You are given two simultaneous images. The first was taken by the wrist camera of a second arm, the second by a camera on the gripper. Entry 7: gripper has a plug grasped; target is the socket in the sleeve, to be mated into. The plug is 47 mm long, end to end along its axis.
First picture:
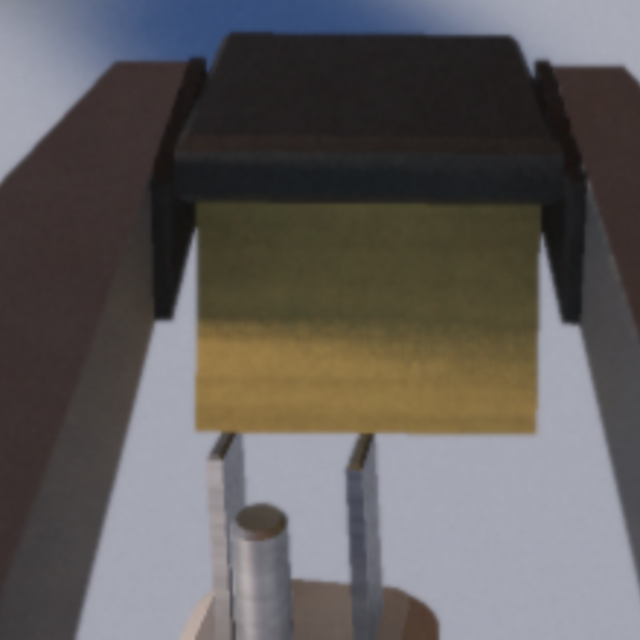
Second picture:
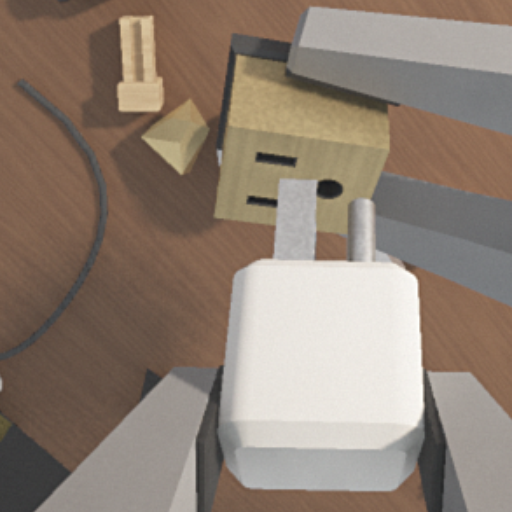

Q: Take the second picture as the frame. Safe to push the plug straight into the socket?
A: Not yet. Tilt the plug's rear end 3° toward the camera, pivoting on its tip. Roll it 11° clockwise, as seen from its rear end. Shift the plug 5.6 mm left and 6.8 mm away from the camera. Then push it straight in.
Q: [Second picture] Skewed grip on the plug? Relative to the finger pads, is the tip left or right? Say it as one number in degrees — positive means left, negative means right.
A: 0
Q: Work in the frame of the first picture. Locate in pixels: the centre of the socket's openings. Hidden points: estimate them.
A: (367, 342)
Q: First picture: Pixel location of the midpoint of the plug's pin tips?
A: (277, 474)
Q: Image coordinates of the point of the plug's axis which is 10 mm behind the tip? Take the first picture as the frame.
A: (282, 585)
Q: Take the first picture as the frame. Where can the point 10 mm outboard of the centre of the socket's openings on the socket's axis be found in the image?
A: (366, 450)
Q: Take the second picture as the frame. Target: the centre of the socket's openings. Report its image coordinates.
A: (297, 185)
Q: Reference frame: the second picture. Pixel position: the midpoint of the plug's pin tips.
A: (327, 203)
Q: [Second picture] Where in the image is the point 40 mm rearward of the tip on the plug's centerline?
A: (321, 424)
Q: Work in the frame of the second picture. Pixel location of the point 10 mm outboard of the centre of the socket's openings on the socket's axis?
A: (295, 227)
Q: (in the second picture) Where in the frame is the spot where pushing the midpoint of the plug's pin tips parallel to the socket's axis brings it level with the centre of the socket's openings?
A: (328, 162)
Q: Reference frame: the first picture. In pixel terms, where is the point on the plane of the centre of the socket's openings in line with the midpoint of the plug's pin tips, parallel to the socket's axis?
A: (277, 366)
